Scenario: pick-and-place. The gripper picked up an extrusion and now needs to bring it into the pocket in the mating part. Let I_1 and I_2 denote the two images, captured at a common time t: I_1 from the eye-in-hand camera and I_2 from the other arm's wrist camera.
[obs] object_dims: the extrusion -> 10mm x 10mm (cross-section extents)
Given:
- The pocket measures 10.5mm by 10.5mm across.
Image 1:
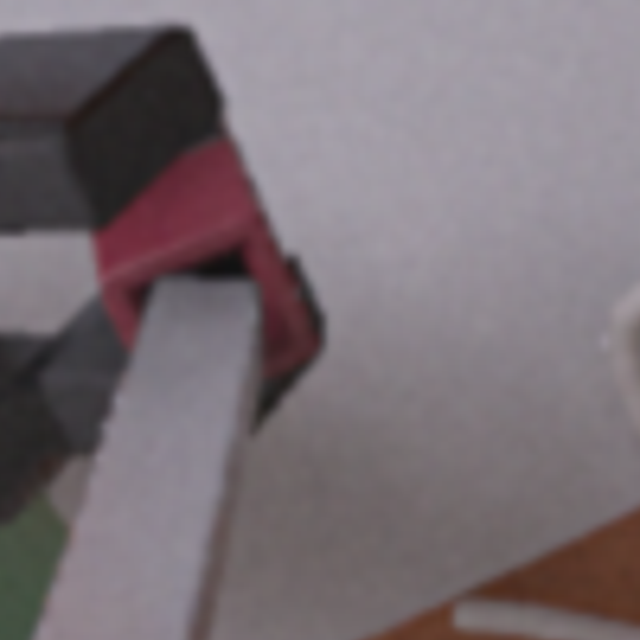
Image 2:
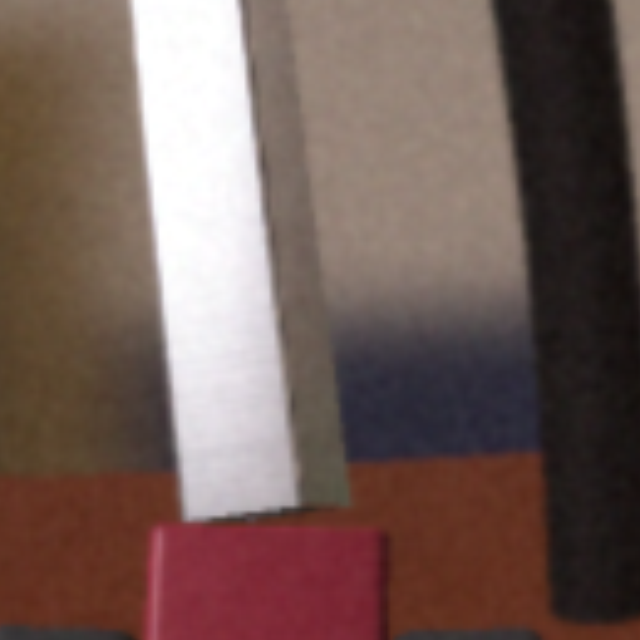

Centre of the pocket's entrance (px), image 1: (211, 318)
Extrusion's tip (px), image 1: (208, 330)
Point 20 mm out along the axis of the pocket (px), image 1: (240, 422)
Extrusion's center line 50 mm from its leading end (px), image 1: (134, 612)
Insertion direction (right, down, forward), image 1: [-0.03, -0.33, 0.94]
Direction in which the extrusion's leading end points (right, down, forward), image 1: [0.20, -0.27, 0.94]
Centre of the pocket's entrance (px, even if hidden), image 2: (273, 551)
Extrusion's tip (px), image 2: (268, 514)
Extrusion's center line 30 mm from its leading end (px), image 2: (225, 136)
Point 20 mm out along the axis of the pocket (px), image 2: (281, 305)
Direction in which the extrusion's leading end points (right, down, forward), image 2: [0.12, 0.94, -0.32]
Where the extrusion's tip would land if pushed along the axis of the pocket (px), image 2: (267, 550)
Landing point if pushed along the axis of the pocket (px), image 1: (204, 316)

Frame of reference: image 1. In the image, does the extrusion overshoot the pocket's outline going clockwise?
Yes.

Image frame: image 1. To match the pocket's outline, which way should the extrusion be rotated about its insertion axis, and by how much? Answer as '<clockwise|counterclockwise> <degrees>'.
counterclockwise 22

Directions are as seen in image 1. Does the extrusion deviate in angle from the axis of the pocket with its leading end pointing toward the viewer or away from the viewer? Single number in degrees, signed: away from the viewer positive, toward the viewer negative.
+6

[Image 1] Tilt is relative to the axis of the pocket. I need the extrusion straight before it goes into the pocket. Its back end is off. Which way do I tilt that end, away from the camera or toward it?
Away from the camera.

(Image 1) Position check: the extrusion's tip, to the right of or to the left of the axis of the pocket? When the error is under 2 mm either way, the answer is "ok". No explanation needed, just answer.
ok

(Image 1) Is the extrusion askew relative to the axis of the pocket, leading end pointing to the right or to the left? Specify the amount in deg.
Right, 12°

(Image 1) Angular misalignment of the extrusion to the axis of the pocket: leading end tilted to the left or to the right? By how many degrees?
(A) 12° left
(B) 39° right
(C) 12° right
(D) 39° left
C

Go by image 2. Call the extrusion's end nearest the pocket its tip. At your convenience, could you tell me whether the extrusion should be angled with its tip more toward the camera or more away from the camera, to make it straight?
Toward

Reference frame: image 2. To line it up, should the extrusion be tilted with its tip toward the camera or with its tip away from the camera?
Tilt it 10° with its tip toward the camera.
